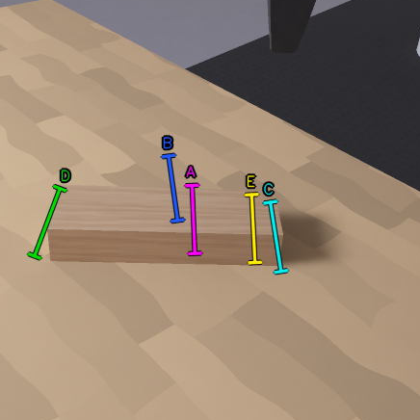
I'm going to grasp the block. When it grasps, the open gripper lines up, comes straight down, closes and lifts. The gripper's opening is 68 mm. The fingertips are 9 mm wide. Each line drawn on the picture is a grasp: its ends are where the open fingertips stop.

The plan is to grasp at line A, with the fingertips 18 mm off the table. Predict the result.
It's held firmly, and lifts cleanly.
